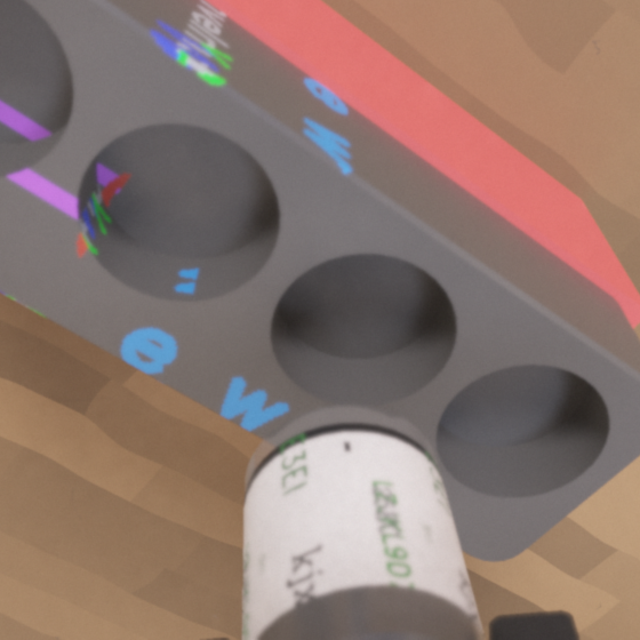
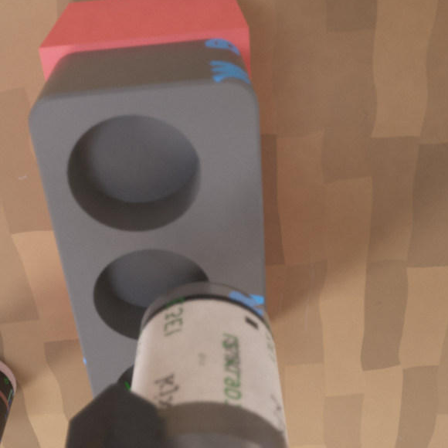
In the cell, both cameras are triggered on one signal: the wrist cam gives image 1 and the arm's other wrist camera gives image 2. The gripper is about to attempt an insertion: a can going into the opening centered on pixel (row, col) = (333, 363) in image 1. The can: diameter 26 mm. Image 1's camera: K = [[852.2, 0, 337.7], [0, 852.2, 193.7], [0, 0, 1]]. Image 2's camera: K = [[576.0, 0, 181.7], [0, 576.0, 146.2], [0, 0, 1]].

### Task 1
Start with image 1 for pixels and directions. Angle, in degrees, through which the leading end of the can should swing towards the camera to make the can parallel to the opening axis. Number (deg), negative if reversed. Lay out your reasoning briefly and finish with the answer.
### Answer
If it were straight, the can would be seen about 45° from end-on
It's seen about 44° from end-on
Its back end leans 45 - 44 = 1° nearer to the camera, so its leading end points further from the camera
Final answer: 1
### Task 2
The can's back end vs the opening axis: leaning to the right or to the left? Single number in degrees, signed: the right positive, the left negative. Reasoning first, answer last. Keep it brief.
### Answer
Leading end at x=340, y=470
20 mm back along its center line: x=356, y=595
If it were straight, that would be at x=344, y=598
The difference has a component of 11.6 px to the right
At about 8.66 px/mm, that's 11.6 / 8.66 = 1.3 mm
Its back end leans asin(1.3 / 20) = 4° that way, so its leading end points to the left
Final answer: 4
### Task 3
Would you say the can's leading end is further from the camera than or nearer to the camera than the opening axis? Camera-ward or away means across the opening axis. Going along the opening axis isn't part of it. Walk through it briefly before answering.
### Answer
Image 1: leading end at x=340, y=470, opening at x=363, y=333
Image 2: leading end at x=206, y=327, opening at x=153, y=297
Let g be the gap along the axis, d the offset away from image 1's camera, and s the offset to the right in image 1
s ≈ -4.4 mm
In image 1 it looks 18.1 mm out along the axis: 0.59 g + 0.81 d + 0.02 s = 18.1
In image 2 it looks 5.6 mm out along the axis: 0.66 g - 0.57 d - 0.49 s = 5.6
Solving: g = 15.1 mm, d = 11.5 mm
Final answer: Further
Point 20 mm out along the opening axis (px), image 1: x=371, y=429
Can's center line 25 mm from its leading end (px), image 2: x=205, y=436
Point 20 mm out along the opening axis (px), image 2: x=150, y=367
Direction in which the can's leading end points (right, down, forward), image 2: [0.04, -0.42, 0.91]
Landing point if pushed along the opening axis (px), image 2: x=202, y=278
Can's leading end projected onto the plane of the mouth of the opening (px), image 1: x=338, y=397
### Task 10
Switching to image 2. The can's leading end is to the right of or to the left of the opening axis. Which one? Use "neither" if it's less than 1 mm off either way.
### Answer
Right
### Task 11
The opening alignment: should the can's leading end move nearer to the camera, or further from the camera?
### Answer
Further
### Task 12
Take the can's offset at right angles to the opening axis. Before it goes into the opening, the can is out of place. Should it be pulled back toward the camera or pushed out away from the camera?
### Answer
Pushed out
